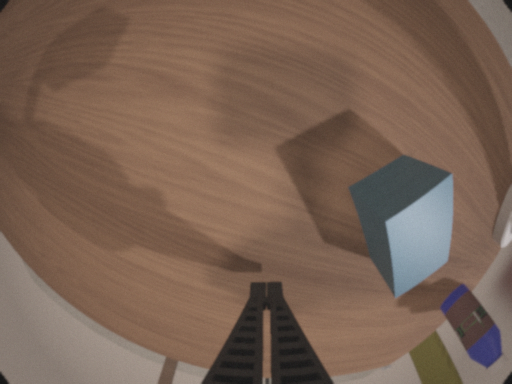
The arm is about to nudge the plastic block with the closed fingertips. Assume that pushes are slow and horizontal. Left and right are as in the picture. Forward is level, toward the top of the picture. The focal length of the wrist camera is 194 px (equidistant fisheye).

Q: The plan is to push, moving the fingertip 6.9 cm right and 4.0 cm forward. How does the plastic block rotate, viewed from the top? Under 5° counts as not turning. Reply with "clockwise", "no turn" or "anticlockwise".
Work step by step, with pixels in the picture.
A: The push goes from (266, 285) to (393, 222).
In the picture, it goes mostly right.
The center of mass is at (405, 227). Projected to the push's height, it's at (397, 220).
The push's line passes through the center of mass.
Pushing right, through the center of mass, slides it with almost no turn.
Answer: no turn

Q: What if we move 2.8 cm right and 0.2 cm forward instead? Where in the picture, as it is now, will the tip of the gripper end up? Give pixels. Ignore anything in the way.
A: (313, 281)
